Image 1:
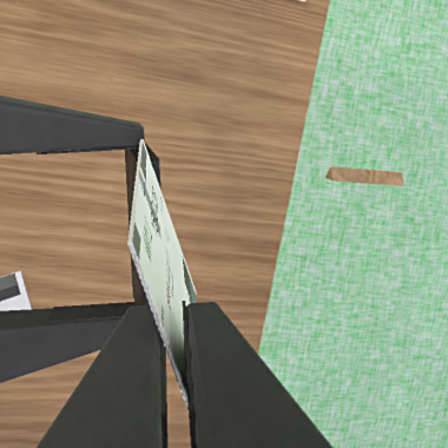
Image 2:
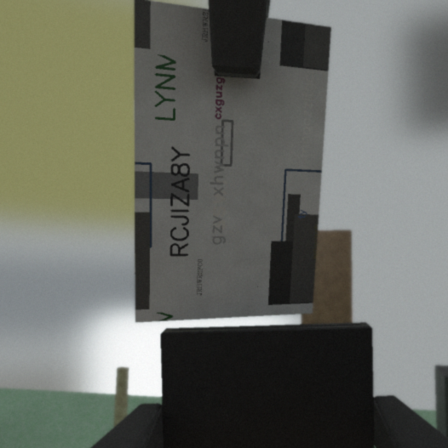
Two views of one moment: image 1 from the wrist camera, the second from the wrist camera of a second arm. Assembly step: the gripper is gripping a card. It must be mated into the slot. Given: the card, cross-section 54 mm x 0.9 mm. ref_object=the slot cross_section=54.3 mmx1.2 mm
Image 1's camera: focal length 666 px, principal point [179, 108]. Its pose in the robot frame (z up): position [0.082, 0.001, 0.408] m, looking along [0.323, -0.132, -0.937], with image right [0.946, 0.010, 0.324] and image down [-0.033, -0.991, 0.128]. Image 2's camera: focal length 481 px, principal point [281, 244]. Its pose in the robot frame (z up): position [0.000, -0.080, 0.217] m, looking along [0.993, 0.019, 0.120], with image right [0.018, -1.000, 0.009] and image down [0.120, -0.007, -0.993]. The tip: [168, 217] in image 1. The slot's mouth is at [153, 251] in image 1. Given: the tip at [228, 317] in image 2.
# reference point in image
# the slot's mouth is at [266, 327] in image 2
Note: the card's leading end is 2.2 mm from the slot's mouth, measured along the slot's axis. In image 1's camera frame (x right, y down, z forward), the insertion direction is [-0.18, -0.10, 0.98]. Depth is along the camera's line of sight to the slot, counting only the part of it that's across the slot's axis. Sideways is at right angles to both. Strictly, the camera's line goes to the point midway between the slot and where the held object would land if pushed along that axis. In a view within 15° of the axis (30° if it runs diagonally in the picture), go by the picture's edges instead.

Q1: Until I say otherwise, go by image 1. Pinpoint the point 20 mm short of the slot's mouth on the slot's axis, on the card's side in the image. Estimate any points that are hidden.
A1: [163, 273]
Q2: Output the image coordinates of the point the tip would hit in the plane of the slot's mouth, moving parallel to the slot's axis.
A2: [167, 215]
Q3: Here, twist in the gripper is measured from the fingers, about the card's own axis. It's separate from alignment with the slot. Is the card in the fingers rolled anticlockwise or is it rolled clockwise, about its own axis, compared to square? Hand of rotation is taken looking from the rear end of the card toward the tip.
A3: Anticlockwise
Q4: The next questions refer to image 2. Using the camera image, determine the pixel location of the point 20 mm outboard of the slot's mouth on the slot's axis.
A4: [265, 258]
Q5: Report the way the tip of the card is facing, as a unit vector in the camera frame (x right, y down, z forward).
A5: [-0.05, 0.98, 0.18]
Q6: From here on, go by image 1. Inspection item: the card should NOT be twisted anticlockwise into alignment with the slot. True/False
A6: True
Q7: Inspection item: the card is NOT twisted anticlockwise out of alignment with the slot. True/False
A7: False
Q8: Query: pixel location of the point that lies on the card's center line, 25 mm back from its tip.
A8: [170, 247]
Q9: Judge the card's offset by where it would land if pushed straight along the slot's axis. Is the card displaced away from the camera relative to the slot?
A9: No
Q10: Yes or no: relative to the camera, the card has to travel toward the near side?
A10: No
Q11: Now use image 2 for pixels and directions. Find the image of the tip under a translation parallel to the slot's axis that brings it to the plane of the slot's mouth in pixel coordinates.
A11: [228, 324]
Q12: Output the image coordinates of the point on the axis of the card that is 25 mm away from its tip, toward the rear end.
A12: [231, 236]
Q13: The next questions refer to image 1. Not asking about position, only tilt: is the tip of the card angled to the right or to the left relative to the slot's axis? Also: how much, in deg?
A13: 10 deg right
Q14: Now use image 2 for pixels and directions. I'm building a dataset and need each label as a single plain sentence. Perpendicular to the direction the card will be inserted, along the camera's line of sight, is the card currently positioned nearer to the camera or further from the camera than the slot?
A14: It is positioned further from the camera.
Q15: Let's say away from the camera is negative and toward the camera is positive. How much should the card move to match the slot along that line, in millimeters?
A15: +5.7 mm
